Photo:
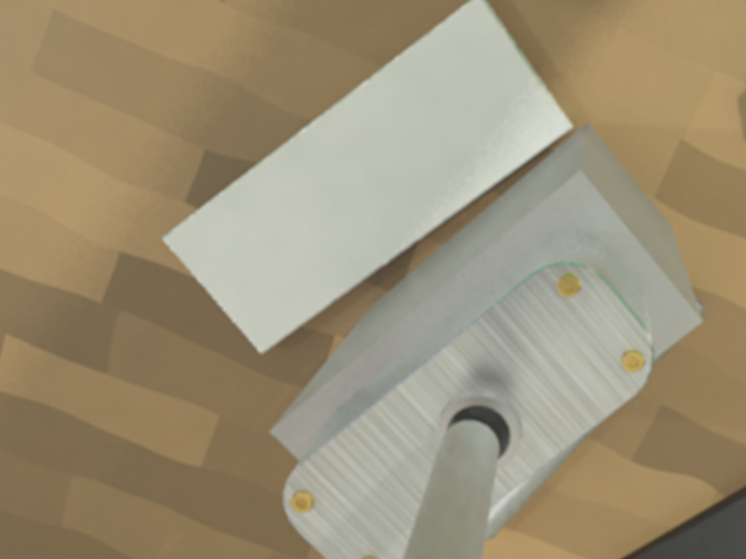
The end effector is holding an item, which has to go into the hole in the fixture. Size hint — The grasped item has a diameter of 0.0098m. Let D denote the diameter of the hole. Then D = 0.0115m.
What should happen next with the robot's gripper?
Tilt the item's back end 4 degrees to the far side, pivoting on its tip. Move the item 0.8 mm right and 2.2 mm to the far side. Then push it straight in.
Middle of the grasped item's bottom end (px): (469, 448)
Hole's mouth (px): (478, 435)
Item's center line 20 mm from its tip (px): (459, 489)
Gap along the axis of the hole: 12.4 mm
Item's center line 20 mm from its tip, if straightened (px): (454, 497)
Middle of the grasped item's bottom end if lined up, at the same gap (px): (470, 461)
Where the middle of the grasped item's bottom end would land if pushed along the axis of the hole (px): (477, 423)
